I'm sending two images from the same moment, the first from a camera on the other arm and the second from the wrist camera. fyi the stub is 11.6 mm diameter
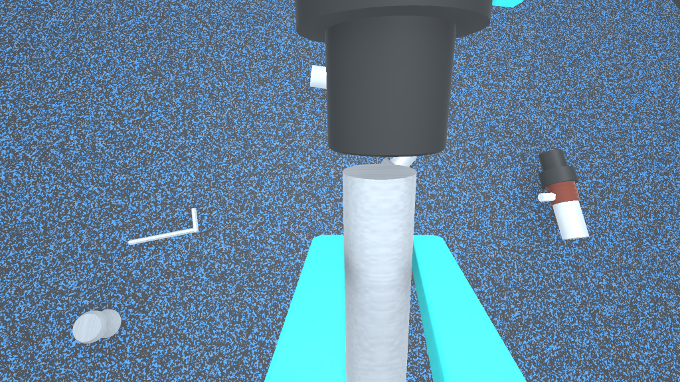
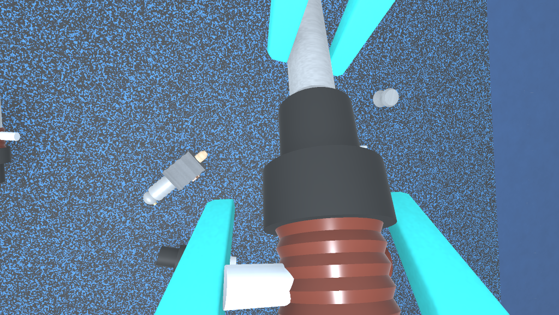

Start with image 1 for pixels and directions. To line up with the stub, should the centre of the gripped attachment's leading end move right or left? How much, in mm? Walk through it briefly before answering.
Leading end at (385, 147), stub at (379, 170)
Gap along the axis ≈ 3.9 mm
Pushed straight on, it lands at (384, 172)
Its miss has a component of 5.7 px right
Scale that way ≈ 6.42 px/mm
Offset = 5.7 / 6.42 = 0.9 mm
=> 0.9 mm left

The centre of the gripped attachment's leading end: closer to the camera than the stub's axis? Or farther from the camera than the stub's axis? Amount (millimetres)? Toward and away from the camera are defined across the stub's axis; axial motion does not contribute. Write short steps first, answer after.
Image 1: leading end at (385, 147), stub at (379, 170)
Image 2: leading end at (314, 110), stub at (313, 100)
Let g be the gap along the axis, d the offset away from image 1's camera, and s the offset to the right in image 1
s ≈ 0.9 mm
In image 1 it looks 3.6 mm out along the axis: 0.98 g + 0.22 d = 3.6
In image 2 it looks 0.0 mm across the axis (right is positive): -0.63 d - 0.77 s = 0.0
Solving: g = 3.9 mm, d = -1.1 mm
=> 1.1 mm closer

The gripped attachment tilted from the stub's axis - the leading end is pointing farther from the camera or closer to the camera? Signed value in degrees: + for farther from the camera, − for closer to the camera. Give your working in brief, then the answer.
Leading end at (385, 147)
10 mm back along its center line: (387, 77)
If it were straight, that would be at (386, 77)
The difference has a component of 0.0 px closer to the camera
At about 0.48 px/mm, that's 0.0 / 0.48 = 0.0 mm
Its tail end leans asin(0.0 / 10) = 0° that way
=> 0
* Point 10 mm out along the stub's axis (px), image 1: (380, 105)
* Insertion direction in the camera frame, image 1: [0.02, 0.96, 0.28]
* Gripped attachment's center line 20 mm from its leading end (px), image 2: (323, 190)
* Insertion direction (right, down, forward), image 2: [-0.04, -0.91, 0.40]
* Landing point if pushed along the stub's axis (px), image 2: (312, 96)

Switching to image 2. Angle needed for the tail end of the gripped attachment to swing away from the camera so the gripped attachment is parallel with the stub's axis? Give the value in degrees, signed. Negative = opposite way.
1

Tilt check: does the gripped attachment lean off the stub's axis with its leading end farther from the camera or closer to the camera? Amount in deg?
1° farther
